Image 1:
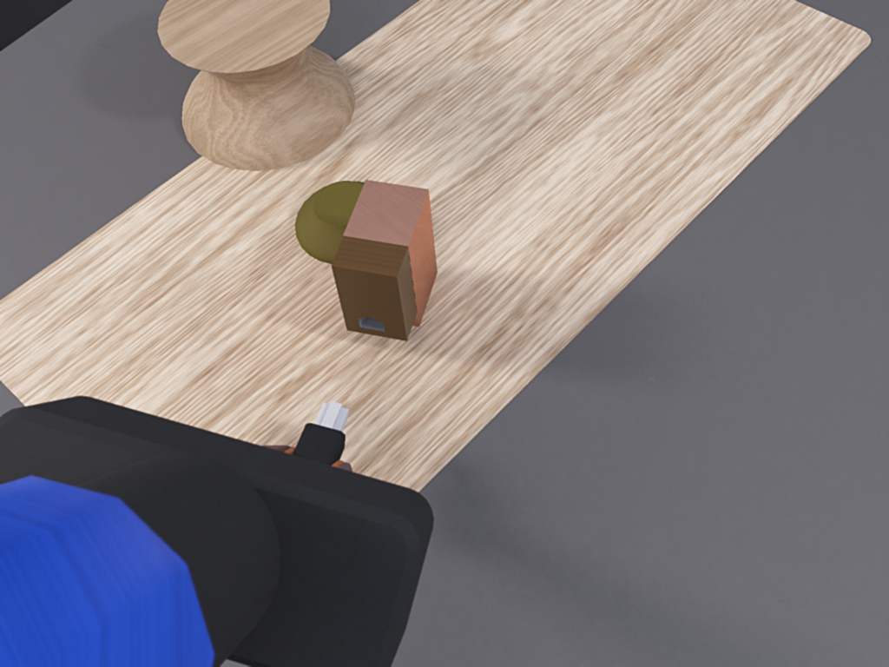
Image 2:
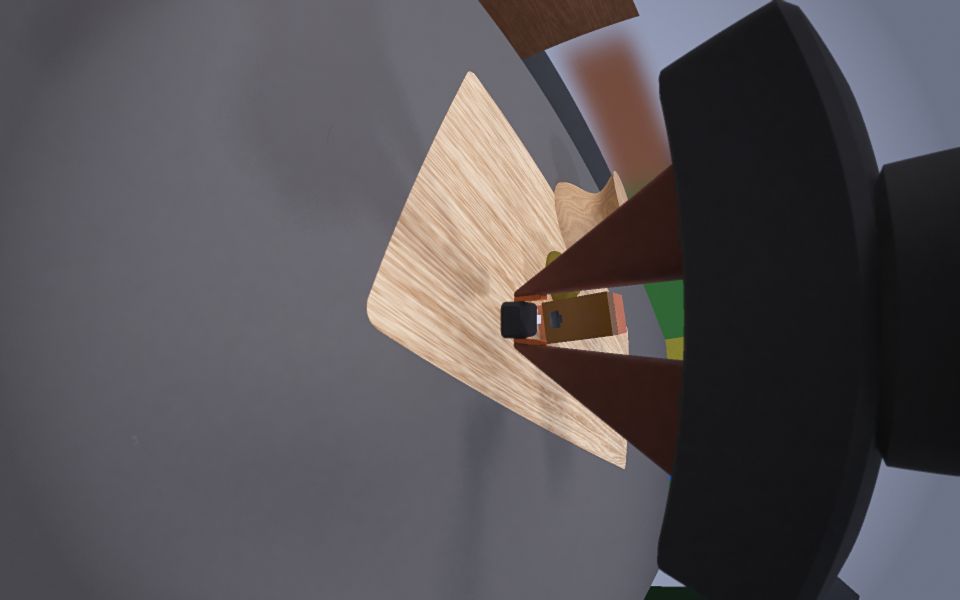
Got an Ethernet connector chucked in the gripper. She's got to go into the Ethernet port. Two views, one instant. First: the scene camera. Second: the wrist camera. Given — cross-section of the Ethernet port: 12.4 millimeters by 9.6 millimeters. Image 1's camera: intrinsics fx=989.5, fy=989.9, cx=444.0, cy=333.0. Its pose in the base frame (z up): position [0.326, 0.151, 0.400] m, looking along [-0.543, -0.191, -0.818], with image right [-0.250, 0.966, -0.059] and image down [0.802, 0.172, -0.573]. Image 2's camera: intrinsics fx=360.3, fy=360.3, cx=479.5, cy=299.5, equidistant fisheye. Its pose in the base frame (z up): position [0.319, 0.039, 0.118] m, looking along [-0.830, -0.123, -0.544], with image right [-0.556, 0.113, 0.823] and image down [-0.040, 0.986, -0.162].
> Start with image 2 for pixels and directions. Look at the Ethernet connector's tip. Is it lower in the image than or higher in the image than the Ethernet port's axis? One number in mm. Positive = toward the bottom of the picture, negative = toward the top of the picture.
-0.6

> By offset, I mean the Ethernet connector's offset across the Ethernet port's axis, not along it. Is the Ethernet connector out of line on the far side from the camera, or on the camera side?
On the camera side, 6.4 mm.

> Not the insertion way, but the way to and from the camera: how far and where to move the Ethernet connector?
6.4 mm farther from the camera

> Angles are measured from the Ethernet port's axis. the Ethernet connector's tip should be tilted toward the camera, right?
yes
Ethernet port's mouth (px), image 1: (371, 324)
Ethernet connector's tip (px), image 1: (335, 410)
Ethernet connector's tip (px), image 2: (531, 319)
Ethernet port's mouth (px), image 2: (554, 319)
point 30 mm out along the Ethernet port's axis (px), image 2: (537, 320)
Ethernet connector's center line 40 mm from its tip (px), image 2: (511, 320)
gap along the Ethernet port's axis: 51.8 mm
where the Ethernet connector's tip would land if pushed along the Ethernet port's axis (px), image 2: (563, 318)
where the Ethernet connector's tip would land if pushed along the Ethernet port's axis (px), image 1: (370, 316)
